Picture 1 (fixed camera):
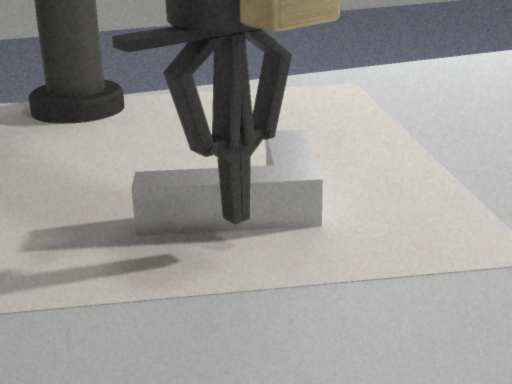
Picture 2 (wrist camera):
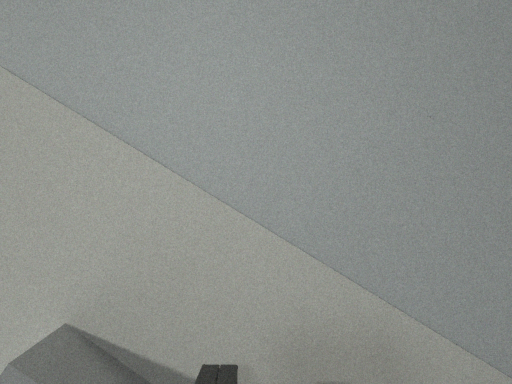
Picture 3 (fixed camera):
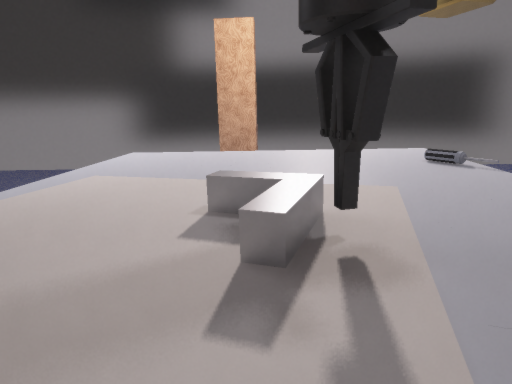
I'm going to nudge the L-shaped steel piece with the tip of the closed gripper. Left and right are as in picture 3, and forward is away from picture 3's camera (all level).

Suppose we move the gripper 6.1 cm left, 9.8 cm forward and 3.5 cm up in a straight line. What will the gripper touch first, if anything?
The L-shaped steel piece
